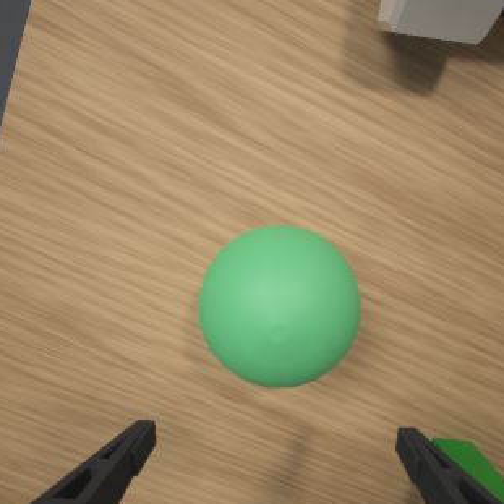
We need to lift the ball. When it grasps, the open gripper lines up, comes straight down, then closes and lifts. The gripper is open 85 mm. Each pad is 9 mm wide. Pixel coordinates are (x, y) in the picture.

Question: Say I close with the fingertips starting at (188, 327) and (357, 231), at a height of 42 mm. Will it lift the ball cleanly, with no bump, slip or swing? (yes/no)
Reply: yes
